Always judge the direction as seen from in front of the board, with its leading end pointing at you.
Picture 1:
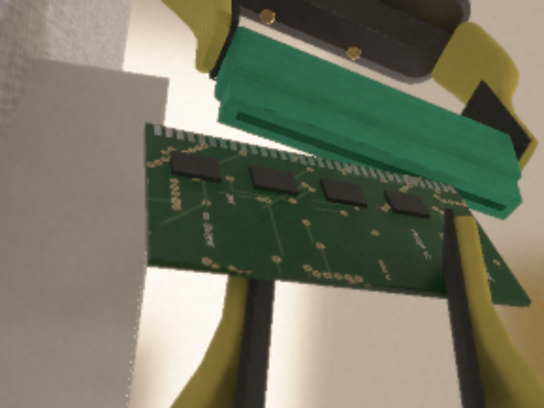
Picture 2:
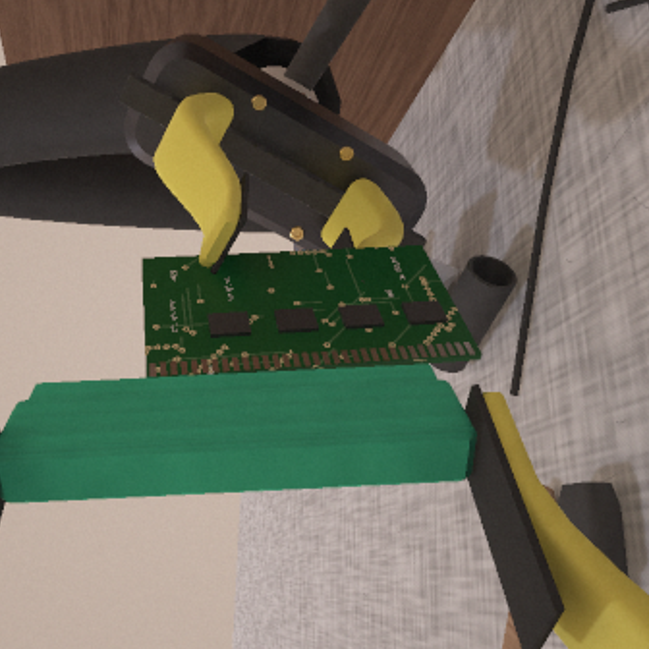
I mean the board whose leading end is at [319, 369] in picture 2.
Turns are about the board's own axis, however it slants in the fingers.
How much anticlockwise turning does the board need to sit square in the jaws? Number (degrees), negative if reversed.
-26
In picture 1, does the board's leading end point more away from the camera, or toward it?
Away
